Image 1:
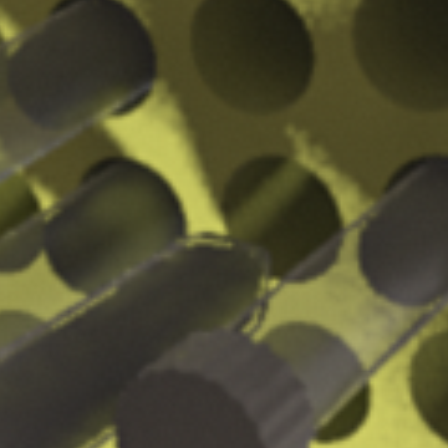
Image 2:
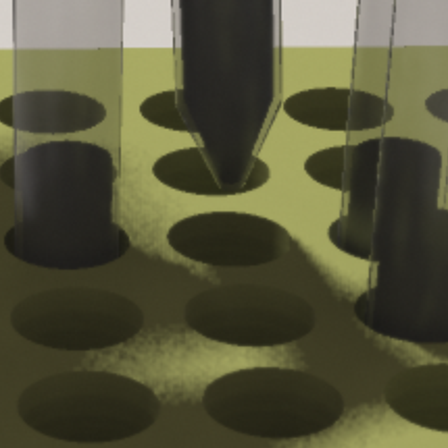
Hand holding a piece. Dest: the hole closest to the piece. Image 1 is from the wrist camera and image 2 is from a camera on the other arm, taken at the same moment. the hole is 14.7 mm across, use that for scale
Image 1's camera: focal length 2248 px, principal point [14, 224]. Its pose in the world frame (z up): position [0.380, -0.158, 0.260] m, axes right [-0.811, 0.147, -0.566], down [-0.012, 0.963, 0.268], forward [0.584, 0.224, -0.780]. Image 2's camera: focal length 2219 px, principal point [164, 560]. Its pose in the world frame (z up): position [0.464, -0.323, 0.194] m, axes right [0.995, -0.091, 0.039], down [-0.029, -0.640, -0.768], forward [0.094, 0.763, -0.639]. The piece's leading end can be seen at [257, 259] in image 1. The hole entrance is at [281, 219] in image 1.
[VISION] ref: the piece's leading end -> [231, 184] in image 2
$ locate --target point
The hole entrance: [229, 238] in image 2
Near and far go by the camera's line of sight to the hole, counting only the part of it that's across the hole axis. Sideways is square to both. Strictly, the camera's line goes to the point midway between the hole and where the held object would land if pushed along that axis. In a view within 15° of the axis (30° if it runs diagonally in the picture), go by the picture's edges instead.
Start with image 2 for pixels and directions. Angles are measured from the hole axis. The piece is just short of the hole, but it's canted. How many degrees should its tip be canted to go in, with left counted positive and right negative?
+4°

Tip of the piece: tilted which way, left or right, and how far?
4° to the right

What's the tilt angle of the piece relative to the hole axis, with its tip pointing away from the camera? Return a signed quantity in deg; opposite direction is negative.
6

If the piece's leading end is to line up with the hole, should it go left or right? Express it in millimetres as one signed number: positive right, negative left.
0

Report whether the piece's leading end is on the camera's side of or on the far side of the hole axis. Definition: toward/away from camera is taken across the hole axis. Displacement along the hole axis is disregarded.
far side

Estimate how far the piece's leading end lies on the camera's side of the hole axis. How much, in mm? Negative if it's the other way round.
-2
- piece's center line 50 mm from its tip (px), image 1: [22, 417]
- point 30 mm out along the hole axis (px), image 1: [139, 330]
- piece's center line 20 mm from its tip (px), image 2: [227, 28]
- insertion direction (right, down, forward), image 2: [-0.03, 0.83, 0.56]
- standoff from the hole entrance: 6 mm
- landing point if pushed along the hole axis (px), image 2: [228, 230]
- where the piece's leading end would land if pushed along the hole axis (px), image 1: [283, 239]
